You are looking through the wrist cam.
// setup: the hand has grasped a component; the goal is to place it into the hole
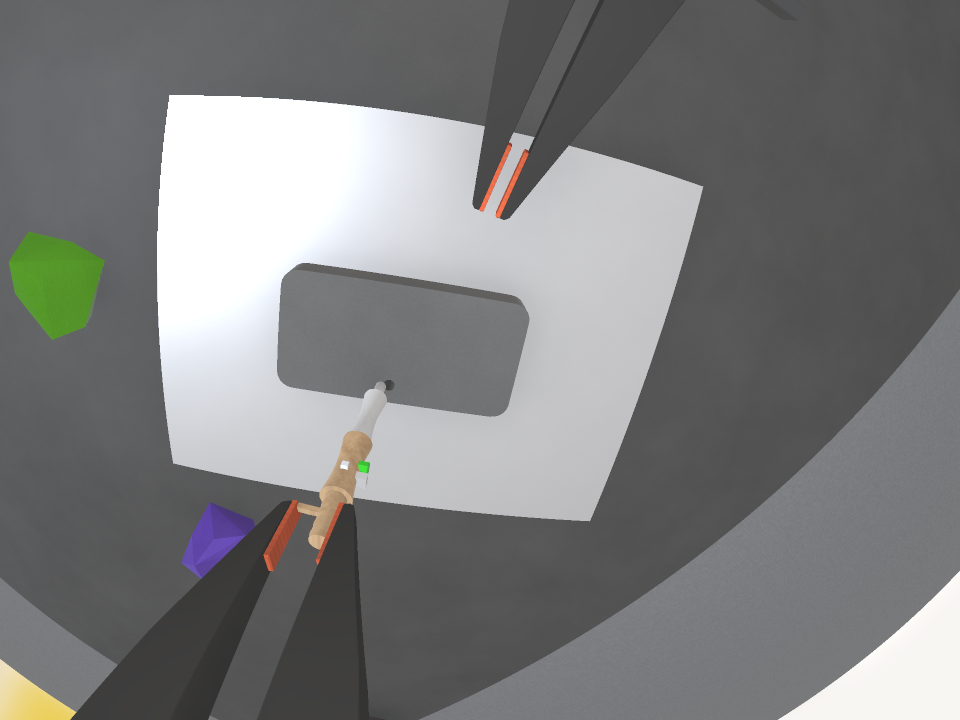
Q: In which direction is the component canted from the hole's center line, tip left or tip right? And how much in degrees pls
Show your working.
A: Tip at (381, 385)
50 mm back along its center line: (345, 473)
If it were straight, that would be at (364, 463)
The difference has a component of 16.6 px left
At about 3.45 px/mm, that's 16.6 / 3.45 = 4.8 mm
Its back end leans asin(4.8 / 50) = 6° that way, so its tip points right
Final answer: 6° right
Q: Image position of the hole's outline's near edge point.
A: (390, 380)
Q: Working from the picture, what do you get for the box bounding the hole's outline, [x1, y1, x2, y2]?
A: [383, 379, 394, 390]
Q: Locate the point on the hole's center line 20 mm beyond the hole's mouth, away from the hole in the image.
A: (383, 411)
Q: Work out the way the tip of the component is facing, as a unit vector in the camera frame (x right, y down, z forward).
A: [0.04, -0.48, 0.88]
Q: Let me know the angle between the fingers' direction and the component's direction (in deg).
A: 10
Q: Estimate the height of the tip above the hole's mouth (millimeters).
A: 0.4
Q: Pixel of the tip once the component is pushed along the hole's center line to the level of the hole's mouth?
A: (381, 384)
